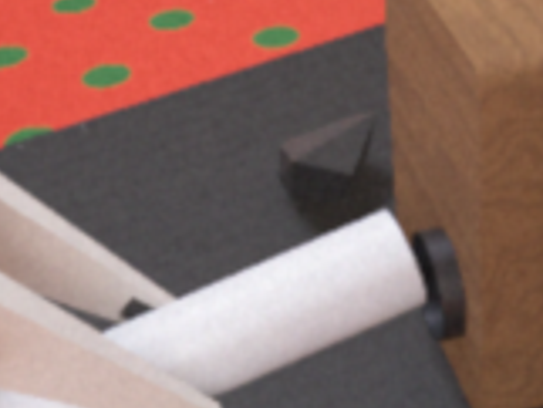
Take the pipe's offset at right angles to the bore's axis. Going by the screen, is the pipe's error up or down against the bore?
The error is up on the screen.

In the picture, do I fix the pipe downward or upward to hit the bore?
Fix it downward in the picture.

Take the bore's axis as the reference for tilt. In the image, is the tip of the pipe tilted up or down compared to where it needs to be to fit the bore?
up
